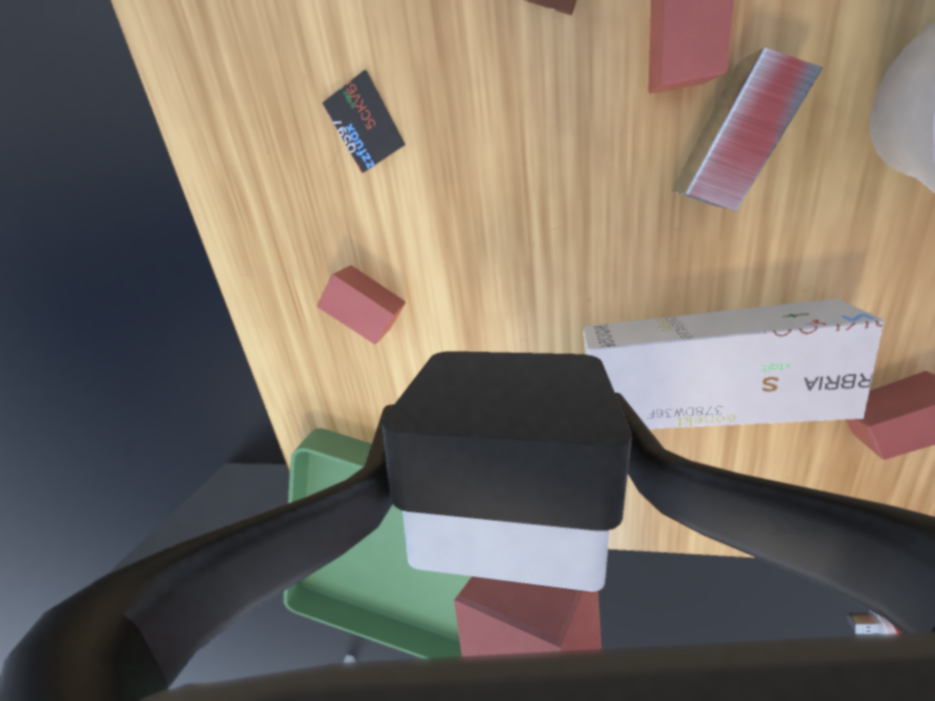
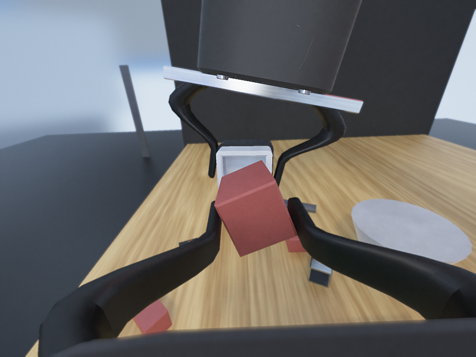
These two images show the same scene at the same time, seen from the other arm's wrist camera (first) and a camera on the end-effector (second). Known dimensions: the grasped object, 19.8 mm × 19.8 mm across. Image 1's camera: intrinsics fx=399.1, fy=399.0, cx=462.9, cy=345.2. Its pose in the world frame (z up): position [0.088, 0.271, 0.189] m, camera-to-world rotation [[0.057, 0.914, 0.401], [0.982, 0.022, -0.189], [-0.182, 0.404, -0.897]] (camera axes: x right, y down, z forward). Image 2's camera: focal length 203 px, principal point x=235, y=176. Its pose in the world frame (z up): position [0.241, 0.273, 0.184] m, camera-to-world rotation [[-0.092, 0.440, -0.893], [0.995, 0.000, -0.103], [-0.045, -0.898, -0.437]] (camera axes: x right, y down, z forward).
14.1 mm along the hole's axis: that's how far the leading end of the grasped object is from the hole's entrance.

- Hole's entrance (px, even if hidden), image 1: x=508, y=509
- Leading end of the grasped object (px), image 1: x=527, y=576
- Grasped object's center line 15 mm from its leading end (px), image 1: x=533, y=643
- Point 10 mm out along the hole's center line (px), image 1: x=508, y=554
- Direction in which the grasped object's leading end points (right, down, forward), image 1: [-0.12, -0.97, -0.20]
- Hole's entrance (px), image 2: x=244, y=177
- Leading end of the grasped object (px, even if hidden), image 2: x=249, y=187
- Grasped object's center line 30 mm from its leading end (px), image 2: x=255, y=215
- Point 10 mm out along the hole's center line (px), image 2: x=243, y=184
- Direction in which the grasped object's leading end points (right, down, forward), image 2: [0.00, -0.26, 0.97]
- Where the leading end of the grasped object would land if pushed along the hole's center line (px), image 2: x=250, y=176
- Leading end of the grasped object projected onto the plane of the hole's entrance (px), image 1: x=528, y=513

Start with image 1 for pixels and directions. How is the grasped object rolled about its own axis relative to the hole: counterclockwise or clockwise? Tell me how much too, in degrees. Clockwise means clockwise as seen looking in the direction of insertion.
Counterclockwise, 22 degrees

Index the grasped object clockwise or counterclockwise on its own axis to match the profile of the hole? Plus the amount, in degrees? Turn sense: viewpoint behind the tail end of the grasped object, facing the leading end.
Clockwise, 22 degrees

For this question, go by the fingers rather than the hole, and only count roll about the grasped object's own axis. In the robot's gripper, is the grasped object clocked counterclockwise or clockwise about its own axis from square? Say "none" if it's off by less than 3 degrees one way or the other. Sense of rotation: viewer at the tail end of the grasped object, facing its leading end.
Counterclockwise

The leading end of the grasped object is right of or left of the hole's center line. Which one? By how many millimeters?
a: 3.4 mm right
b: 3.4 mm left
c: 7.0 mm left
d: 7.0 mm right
a

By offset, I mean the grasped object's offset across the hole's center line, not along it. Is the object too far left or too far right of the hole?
right

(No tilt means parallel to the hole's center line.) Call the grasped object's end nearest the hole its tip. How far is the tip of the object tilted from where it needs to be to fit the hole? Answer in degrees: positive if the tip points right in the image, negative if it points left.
-5°

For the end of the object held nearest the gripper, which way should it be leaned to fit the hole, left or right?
left

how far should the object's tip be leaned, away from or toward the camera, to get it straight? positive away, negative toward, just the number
-6°

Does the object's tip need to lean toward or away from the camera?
It needs to lean toward the camera.

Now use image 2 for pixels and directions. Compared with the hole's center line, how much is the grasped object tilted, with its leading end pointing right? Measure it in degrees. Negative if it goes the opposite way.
-5

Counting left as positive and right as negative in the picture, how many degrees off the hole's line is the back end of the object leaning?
-5°
